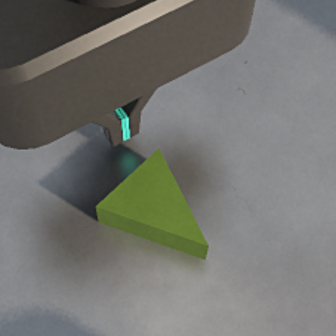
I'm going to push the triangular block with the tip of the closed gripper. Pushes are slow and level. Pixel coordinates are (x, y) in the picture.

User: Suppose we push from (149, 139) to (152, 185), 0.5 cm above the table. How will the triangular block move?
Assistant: It slides, and turns clockwise by about 15° (seen from above).
